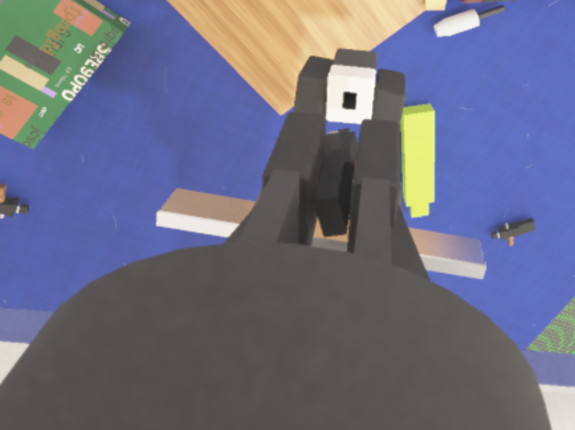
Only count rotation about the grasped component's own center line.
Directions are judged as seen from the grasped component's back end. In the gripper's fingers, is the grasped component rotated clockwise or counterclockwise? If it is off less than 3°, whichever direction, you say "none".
counterclockwise
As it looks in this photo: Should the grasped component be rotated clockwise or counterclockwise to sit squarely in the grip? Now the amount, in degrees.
clockwise, 15°
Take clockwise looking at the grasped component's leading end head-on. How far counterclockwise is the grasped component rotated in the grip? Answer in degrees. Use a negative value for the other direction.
-15
